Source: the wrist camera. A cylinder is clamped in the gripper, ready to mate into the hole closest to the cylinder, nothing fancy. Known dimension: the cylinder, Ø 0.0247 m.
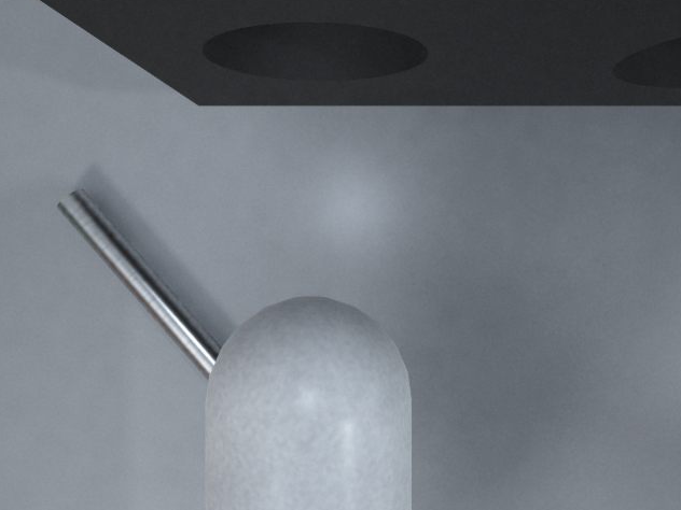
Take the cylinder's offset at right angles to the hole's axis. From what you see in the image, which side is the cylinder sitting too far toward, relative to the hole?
The left
